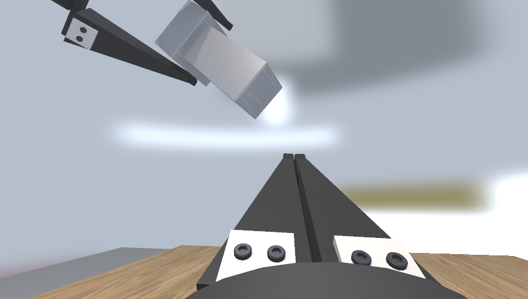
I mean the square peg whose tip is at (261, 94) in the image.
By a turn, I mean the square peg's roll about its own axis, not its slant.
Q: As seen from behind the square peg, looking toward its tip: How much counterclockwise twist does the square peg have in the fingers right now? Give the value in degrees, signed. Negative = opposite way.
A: 13
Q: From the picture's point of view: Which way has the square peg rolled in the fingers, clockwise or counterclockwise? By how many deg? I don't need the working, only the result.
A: 13 degrees clockwise
